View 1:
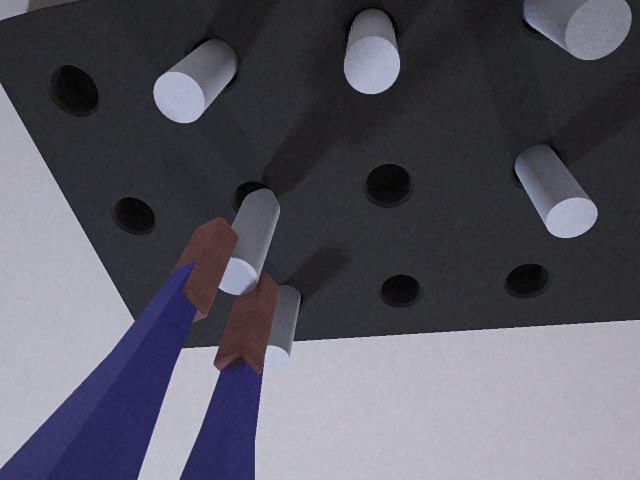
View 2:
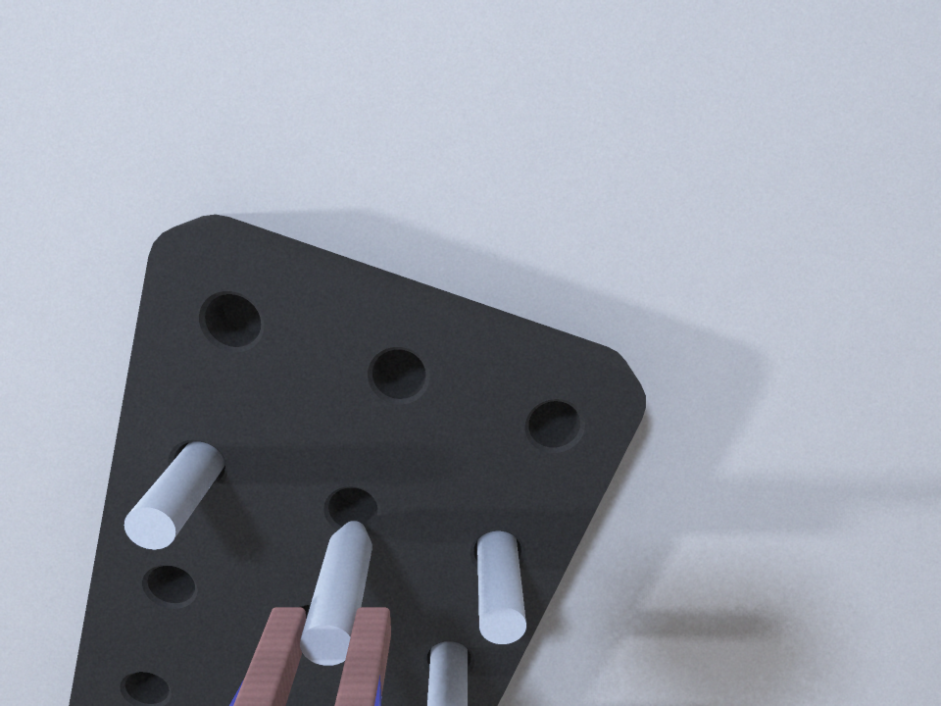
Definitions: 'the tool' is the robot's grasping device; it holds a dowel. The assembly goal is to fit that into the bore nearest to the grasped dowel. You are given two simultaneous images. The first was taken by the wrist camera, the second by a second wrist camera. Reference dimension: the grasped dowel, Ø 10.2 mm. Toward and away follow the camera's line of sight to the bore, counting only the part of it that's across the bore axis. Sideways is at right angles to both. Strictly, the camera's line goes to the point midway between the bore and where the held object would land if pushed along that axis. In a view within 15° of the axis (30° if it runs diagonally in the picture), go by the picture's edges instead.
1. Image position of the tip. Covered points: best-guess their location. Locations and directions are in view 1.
(265, 197)
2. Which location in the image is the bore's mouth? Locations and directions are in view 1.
(254, 201)
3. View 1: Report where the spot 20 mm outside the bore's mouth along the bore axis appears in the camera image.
(238, 242)
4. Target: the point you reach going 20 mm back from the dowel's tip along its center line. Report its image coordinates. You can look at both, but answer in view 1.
(249, 236)
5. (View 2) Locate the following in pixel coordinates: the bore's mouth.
(352, 511)
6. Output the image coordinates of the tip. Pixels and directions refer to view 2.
(354, 530)
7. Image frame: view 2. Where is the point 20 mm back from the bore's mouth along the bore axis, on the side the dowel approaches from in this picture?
(336, 566)
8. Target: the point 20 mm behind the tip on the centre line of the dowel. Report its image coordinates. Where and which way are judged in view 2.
(340, 588)
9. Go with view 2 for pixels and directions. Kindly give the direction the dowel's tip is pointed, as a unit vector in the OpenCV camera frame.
[-0.02, -0.36, 0.93]
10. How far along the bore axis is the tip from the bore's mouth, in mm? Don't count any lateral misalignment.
1.5 mm
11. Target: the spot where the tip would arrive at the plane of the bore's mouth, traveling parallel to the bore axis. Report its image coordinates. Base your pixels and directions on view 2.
(355, 526)
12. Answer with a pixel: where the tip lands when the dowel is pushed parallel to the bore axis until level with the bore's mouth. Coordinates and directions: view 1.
(266, 194)
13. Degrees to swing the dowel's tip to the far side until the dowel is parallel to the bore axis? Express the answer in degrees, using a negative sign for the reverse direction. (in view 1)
-1
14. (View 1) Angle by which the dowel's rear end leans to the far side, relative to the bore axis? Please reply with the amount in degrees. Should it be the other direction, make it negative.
-1
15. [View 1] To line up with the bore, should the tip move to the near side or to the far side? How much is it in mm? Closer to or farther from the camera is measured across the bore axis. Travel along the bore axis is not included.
3.8 mm to the far side
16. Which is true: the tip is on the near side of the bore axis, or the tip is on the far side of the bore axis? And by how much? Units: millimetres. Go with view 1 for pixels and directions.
3.8 mm to the near side
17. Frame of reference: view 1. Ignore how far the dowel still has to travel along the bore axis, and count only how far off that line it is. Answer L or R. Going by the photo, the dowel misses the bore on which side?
R
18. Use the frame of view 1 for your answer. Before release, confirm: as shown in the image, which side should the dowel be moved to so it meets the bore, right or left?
Left
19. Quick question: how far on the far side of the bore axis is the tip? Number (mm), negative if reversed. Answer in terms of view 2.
4.1
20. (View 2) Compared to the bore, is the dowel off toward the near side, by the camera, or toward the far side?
Toward the far side, 4.1 mm.
